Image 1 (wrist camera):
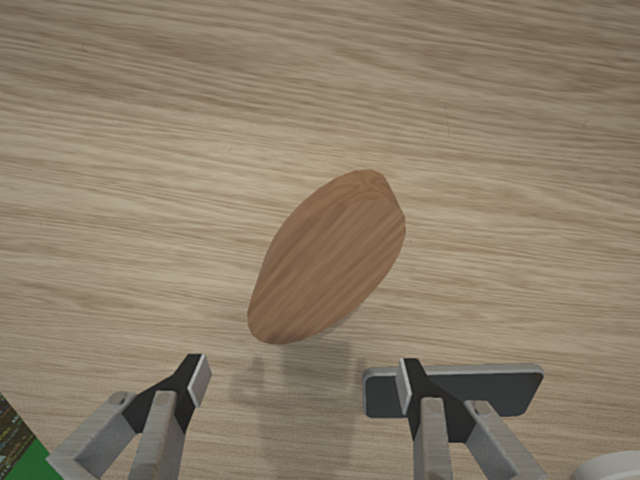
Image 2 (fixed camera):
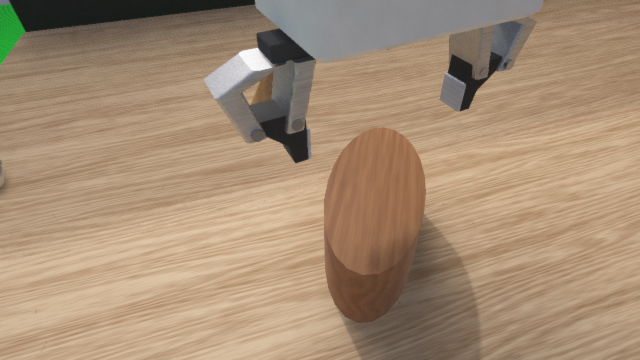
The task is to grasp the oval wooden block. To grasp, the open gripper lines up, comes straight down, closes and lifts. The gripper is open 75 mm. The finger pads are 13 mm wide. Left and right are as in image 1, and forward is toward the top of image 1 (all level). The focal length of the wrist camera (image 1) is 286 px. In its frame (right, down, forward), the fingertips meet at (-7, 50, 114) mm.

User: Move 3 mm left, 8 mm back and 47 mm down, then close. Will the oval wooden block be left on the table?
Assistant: No.

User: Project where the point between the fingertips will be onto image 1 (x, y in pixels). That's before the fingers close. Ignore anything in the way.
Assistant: (303, 298)
